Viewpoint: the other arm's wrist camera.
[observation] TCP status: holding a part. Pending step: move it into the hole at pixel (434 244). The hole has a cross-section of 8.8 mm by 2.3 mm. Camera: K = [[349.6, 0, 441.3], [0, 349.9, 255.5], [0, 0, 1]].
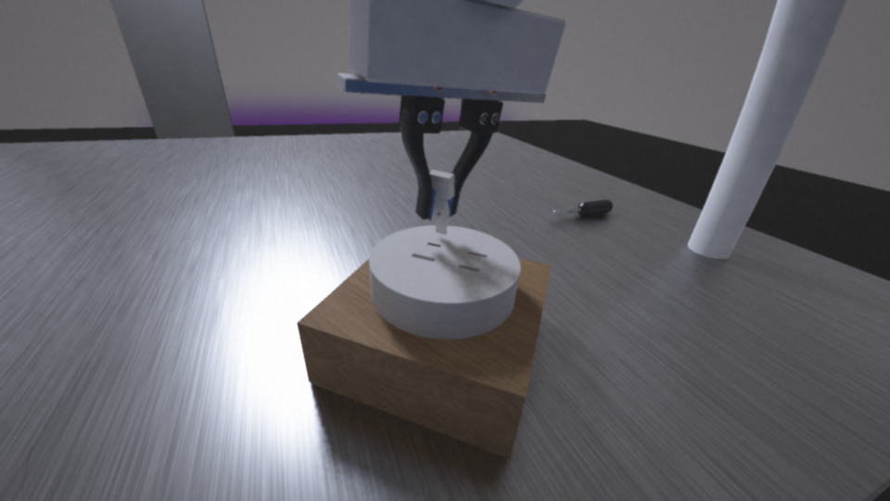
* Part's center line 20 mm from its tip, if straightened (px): (442, 205)

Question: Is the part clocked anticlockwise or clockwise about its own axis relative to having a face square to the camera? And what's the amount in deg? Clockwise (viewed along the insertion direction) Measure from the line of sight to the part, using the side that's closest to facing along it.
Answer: Hard to tell from this view: somewhere between 47° clockwise and 6° clockwise. I'd look again from closer, or from another side.

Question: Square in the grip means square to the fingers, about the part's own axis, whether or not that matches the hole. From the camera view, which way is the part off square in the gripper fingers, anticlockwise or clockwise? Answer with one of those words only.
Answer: anticlockwise

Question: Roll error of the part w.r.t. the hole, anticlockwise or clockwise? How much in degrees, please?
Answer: Can't tell exactly from this view: probably between 18° clockwise and 23° anticlockwise. A closer look or another angle would help.

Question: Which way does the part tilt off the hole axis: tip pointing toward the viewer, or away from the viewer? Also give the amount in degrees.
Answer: Away, 9°

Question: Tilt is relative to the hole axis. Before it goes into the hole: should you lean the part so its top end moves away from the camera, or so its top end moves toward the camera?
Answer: away
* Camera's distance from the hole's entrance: 22.7 cm
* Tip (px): (441, 233)

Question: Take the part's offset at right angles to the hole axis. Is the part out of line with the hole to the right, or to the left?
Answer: right
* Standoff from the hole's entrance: 3.3 mm

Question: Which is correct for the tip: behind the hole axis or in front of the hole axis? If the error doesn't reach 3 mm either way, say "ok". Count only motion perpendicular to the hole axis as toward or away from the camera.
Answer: Behind

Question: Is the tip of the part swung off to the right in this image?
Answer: Yes.

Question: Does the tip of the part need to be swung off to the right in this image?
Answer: No.
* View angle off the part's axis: 55°
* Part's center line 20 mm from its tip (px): (441, 207)
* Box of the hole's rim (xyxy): [427, 242, 441, 247]
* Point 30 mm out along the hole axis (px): (436, 201)
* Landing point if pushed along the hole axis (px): (441, 237)
